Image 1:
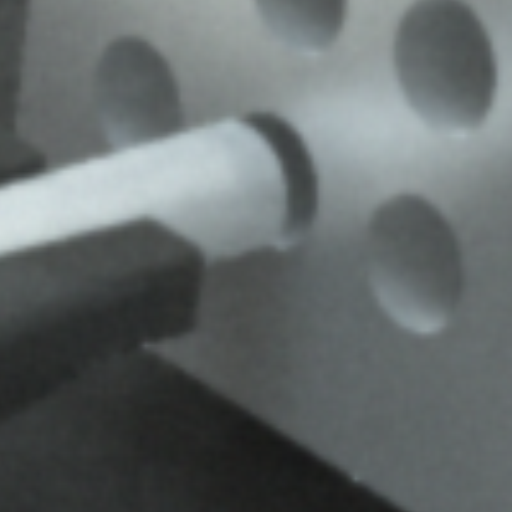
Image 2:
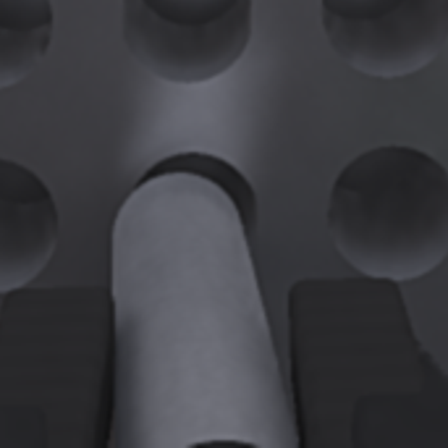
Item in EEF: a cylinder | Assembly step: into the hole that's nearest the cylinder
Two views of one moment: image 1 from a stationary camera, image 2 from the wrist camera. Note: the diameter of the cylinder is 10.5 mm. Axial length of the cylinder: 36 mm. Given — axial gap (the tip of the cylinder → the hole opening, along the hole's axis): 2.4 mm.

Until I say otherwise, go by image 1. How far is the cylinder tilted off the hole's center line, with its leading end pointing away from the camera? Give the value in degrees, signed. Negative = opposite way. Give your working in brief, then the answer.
If it were straight, the cylinder would be seen about 50° from end-on
It's seen about 46° from end-on
Its tail end leans 50 - 46 = 4° nearer to the camera, so its leading end points further from the camera
Answer: 4
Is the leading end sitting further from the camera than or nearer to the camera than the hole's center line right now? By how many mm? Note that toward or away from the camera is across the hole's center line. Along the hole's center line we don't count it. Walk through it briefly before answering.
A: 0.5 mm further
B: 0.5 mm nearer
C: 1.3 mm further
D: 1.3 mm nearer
Image 1: leading end at [238, 185], hole at [271, 179]
Image 2: leading end at [177, 239], hole at [193, 219]
Let g be the gap along the axis, d the offset away from image 1's camera, and s the offset downward in image 1
s ≈ -0.2 mm
In image 1 it looks 2.7 mm out along the axis: 0.76 g + 0.64 d = 2.7
In image 2 it looks -1.2 mm across the axis (right is positive): -0.81 d + 0.58 s = -1.2
Solving: g = 2.4 mm, d = 1.3 mm
Answer: C
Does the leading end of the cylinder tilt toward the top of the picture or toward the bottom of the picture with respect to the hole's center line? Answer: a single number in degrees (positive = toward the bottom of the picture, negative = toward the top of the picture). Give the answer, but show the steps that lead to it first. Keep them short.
Leading end at [238, 185]
10 mm back along its center line: [150, 213]
If it were straight, that would be at [143, 209]
The difference has a component of 5.2 px toward the bottom of the picture
At about 12.74 px/mm, that's 5.2 / 12.74 = 0.4 mm
Its tail end leans asin(0.4 / 10) = 2° that way, so its leading end points toward the top of the picture
Answer: -2
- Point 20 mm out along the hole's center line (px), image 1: [79, 228]
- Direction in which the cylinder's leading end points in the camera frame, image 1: [0.71, -0.27, 0.65]
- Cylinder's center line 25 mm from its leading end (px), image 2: [202, 421]
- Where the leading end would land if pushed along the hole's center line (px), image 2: [178, 226]
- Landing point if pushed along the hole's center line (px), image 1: [260, 180]
